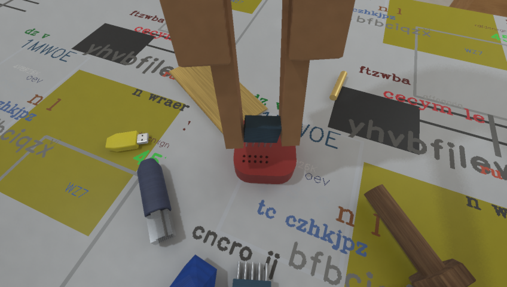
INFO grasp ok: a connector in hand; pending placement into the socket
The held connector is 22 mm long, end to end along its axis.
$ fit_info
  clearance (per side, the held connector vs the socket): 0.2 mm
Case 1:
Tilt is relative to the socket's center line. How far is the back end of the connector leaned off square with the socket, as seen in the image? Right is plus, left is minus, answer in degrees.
5.0°

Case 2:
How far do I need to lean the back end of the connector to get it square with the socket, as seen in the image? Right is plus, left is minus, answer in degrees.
-5.0°

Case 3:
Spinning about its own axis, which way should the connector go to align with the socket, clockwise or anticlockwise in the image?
It should go clockwise.

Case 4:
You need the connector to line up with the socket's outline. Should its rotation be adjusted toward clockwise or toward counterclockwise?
It should be adjusted toward clockwise.

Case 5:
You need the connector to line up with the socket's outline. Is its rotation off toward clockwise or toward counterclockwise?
It's off toward counterclockwise.

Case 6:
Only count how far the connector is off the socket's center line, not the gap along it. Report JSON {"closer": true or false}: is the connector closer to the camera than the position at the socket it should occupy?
{"closer": false}

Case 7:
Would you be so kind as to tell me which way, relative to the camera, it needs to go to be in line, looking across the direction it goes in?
Toward the camera

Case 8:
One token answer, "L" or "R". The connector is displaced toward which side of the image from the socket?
R
